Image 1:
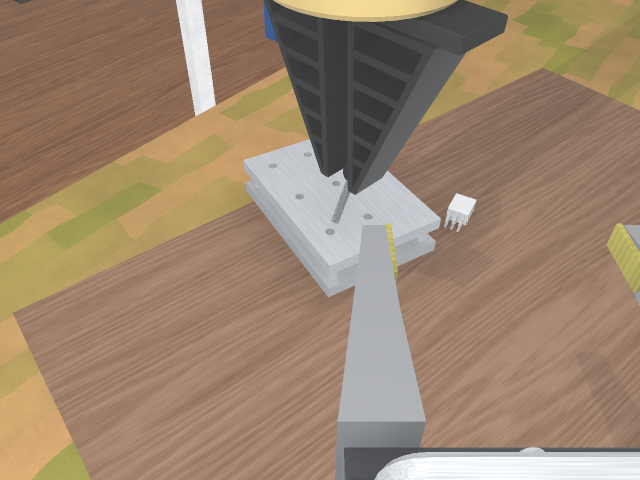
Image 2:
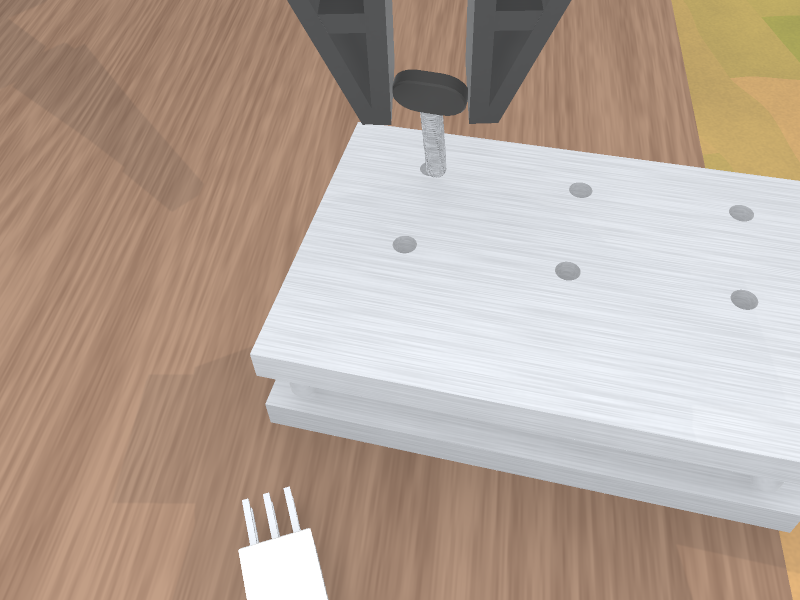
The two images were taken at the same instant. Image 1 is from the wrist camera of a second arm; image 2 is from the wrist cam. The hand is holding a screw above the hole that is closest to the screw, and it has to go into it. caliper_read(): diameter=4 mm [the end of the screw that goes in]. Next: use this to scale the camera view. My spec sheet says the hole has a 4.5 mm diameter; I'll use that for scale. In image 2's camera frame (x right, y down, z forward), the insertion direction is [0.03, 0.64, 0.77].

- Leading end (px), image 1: (334, 221)
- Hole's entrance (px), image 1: (330, 231)
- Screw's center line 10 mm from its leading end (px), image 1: (341, 203)
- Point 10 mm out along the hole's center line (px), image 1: (330, 215)
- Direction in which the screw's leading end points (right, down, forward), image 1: [-0.31, 0.82, 0.49]
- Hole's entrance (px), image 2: (431, 168)
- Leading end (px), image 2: (436, 169)
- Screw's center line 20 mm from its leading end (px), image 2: (431, 113)
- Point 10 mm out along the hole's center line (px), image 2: (431, 128)
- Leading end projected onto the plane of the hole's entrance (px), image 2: (436, 182)
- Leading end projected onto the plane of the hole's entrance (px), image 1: (334, 226)
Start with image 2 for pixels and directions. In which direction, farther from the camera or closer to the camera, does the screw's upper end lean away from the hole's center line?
Closer
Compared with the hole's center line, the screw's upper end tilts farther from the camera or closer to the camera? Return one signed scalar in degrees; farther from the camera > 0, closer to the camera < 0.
-22
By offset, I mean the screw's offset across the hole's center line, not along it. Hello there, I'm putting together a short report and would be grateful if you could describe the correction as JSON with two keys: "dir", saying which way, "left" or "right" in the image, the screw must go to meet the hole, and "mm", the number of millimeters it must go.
{"dir": "left", "mm": 1.1}
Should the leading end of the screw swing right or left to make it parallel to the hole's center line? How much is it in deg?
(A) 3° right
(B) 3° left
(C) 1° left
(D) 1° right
B
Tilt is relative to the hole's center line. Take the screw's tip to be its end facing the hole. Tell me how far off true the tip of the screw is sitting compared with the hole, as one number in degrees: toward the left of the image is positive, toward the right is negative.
-3°
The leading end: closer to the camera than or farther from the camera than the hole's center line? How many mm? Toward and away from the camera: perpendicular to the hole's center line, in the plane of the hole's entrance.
4.0 mm closer
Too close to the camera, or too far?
Too close.
